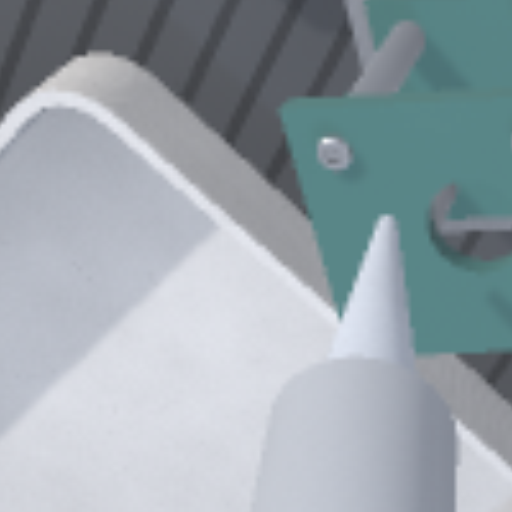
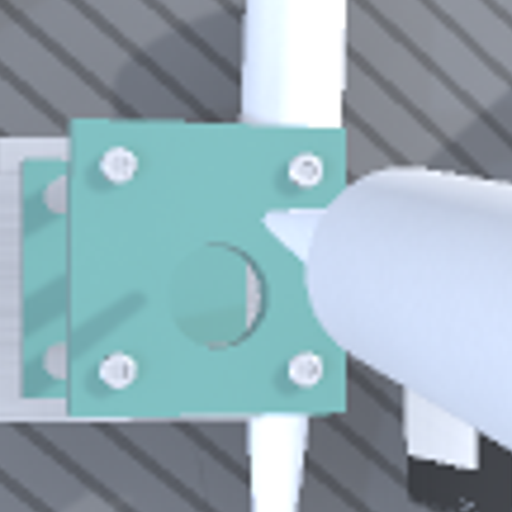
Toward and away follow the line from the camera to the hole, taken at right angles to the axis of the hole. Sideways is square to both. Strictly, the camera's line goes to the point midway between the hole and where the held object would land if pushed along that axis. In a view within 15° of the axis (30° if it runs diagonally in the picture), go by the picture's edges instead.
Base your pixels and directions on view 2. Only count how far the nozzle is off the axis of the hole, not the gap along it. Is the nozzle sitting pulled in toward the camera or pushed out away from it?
Pushed out away from the camera, 5.8 mm.
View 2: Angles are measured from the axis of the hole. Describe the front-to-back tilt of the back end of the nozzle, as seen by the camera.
Leaning toward the camera
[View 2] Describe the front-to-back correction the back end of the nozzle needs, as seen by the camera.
Leaning away from the camera
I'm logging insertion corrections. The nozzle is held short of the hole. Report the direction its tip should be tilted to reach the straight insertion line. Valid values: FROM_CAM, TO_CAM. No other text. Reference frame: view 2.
TO_CAM
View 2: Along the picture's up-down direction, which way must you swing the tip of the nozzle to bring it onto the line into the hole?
Downward
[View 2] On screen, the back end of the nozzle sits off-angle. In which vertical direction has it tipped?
Down
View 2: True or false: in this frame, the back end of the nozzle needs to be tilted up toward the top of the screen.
True
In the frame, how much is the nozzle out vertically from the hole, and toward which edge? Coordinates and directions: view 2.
8.0 mm, toward the top edge
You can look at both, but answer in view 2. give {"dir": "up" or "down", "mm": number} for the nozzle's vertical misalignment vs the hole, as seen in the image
{"dir": "up", "mm": 8.0}
